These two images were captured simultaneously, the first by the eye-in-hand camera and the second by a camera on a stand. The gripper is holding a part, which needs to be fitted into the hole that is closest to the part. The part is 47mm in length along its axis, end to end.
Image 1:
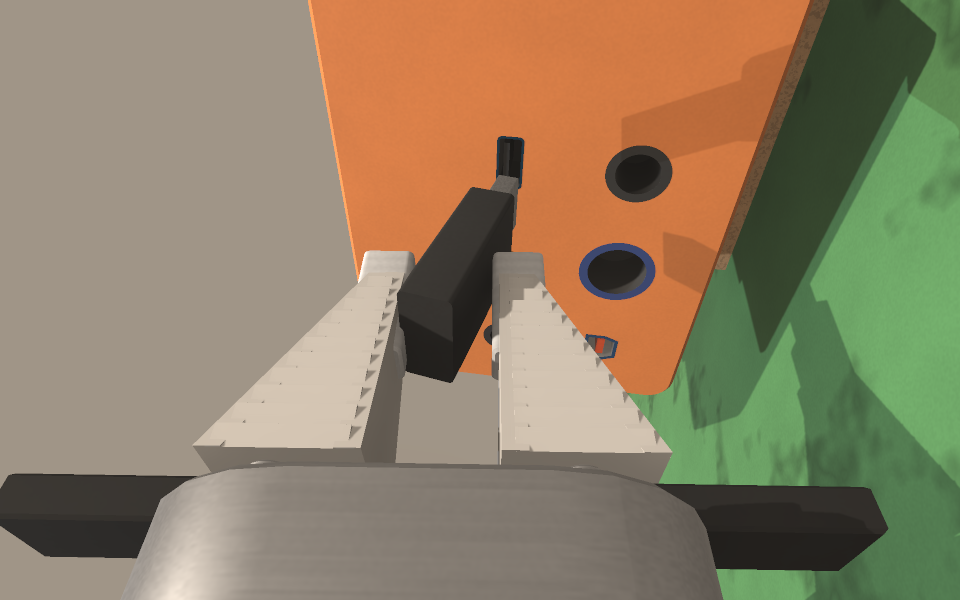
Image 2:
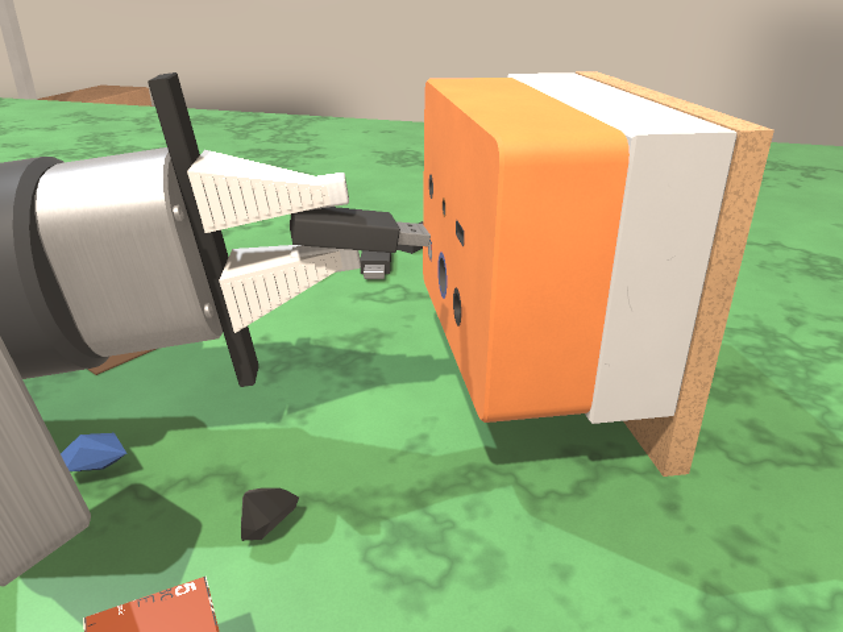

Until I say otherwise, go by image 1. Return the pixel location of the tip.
[507, 200]

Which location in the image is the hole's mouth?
[509, 163]

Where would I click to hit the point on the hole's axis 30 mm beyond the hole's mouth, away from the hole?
[492, 242]

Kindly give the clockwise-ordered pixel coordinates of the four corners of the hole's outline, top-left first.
[499, 138], [522, 139], [519, 187], [498, 185]

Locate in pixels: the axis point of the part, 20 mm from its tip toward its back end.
[479, 249]

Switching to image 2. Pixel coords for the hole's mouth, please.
[460, 233]

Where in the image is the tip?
[425, 235]

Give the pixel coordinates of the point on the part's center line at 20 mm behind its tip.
[371, 230]

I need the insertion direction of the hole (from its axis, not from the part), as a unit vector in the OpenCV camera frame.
[0.99, -0.07, 0.15]

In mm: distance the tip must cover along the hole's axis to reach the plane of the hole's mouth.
12.0 mm

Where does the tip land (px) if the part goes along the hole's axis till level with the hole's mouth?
[458, 233]

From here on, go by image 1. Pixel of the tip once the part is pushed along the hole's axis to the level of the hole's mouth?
[513, 171]

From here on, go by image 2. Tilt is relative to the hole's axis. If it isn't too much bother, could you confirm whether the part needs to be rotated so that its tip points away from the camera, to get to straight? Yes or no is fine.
No

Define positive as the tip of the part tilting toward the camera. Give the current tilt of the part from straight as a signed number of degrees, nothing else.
-7.3

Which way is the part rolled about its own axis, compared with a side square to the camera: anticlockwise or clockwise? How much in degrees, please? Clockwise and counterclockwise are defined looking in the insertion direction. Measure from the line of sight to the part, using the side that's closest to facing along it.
18.5 degrees clockwise

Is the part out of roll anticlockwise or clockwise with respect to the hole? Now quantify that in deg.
0.5 degrees anticlockwise

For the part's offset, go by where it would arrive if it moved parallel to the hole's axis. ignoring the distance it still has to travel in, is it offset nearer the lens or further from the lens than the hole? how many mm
further from the lens, 2.4 mm

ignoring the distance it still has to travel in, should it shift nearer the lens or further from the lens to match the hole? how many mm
nearer the lens, 2.4 mm

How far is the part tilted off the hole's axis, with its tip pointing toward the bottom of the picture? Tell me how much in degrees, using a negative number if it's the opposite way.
7.5

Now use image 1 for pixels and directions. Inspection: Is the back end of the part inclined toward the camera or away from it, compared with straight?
The back end is inclined 2.8° toward the camera.

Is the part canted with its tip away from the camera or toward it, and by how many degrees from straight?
Tip away from the camera, 2.8°
